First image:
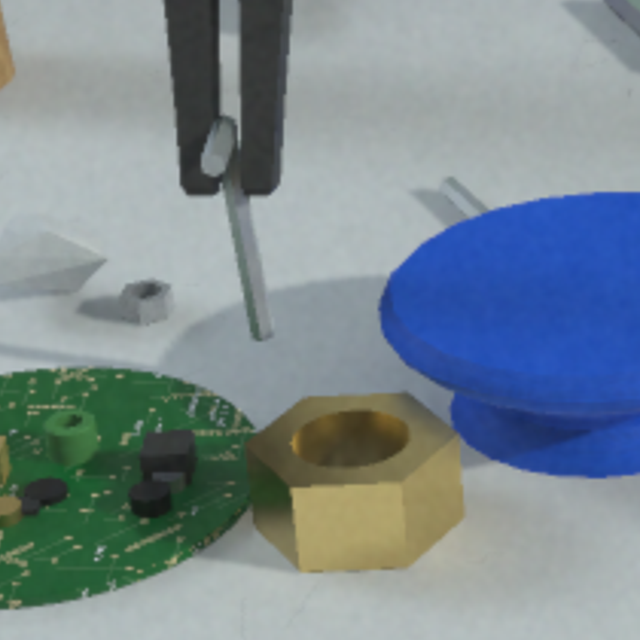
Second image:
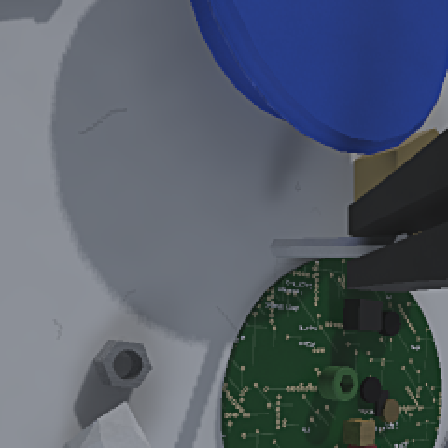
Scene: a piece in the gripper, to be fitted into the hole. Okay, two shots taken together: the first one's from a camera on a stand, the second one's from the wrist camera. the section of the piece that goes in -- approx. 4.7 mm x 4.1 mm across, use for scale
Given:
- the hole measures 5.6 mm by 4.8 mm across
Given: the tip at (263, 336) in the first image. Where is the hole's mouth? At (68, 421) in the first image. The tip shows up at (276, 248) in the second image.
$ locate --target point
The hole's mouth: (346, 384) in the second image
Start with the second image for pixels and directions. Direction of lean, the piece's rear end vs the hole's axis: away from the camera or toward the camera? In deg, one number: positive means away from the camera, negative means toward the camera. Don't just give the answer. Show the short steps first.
If it were straight, the piece would be seen about 38° from end-on
It's seen about 38° from end-on
Its rear end leans 38 - 38 = 0°
=> 0
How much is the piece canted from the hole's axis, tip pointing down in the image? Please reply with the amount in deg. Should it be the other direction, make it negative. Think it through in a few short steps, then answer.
Tip at (276, 248)
30 mm back along its center line: (364, 247)
If it were straight, that would be at (365, 237)
The difference has a component of 10.5 px down in the image
At about 4.87 px/mm, that's 10.5 / 4.87 = 2.2 mm
Its rear end leans asin(2.2 / 30) = 4° that way, so its tip points up in the image
=> -4
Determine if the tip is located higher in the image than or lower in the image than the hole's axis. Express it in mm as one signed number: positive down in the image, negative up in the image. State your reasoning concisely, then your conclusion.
Tip at (276, 248), hole at (346, 384)
Gap along the axis ≈ 2.2 mm
Pushed straight in, it lands at (270, 249)
Its miss has a component of 135.1 px up in the image
Scale that way ≈ 3.9 px/mm
Offset = 135.1 / 3.9 = 34.6 mm
=> -34.6
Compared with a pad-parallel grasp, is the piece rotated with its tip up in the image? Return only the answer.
Yes
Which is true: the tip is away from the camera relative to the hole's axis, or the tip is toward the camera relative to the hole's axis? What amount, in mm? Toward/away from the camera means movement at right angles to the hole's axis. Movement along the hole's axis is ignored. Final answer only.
Toward, 24.6 mm
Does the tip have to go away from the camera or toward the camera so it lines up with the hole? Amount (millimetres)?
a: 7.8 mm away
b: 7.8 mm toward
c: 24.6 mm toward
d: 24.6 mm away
d
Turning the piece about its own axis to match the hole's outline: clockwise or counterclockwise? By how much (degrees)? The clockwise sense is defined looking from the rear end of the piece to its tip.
Can't tell exactly from this view: probably between 27° clockwise and 8° counterclockwise. I'd look again from closer, or from another side.
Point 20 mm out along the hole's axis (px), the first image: (54, 323)
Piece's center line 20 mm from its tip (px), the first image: (245, 241)
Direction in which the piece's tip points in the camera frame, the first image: [0.16, 0.86, 0.48]
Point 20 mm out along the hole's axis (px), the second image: (401, 388)
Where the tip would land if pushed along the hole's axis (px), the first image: (264, 347)
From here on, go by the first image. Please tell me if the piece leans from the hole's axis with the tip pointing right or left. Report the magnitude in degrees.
Right, 4°
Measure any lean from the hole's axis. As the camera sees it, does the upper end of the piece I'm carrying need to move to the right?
Yes
